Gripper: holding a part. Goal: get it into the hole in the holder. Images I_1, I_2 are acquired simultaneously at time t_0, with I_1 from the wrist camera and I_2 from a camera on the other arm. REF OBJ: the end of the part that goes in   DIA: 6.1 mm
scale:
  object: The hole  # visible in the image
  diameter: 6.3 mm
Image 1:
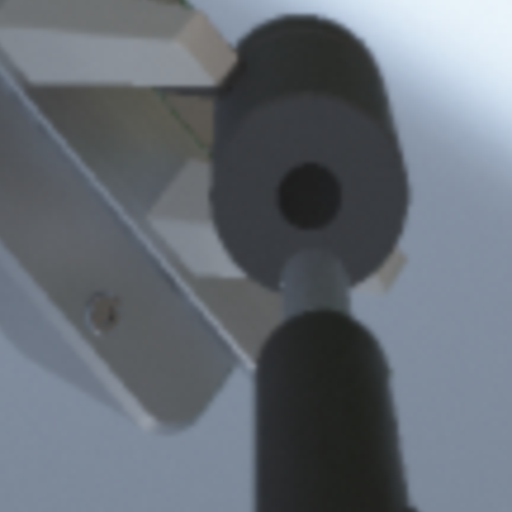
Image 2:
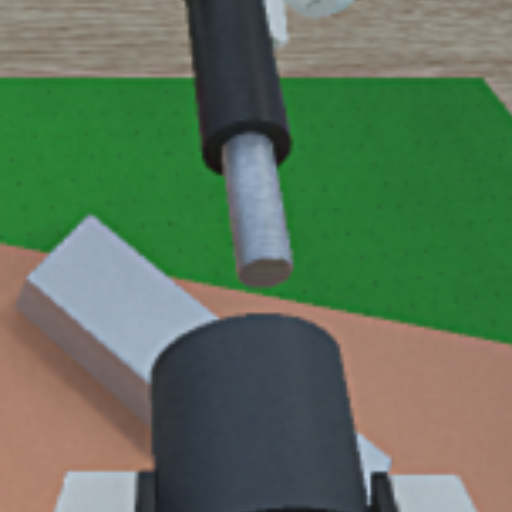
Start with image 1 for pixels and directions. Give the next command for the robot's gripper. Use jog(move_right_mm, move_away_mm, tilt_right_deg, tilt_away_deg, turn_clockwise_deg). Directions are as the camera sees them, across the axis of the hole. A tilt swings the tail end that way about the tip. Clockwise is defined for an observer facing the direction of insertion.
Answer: jog(0.3, -3.8, 0, 1, 0)
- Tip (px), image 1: [314, 281]
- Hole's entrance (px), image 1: [309, 196]
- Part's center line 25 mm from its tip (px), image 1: [328, 463]
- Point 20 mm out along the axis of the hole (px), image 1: [320, 313]
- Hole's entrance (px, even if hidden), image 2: [245, 364]
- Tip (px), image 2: [265, 272]
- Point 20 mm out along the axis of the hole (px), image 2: [225, 184]
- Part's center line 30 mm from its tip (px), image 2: [232, 49]
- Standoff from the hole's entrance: 7.8 mm
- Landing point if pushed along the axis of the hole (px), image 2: [276, 349]
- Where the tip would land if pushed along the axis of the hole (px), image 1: [310, 237]
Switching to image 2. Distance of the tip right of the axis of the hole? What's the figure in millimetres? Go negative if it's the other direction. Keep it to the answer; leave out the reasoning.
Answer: 3.2
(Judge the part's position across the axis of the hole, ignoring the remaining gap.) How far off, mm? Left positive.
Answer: -3.2 mm
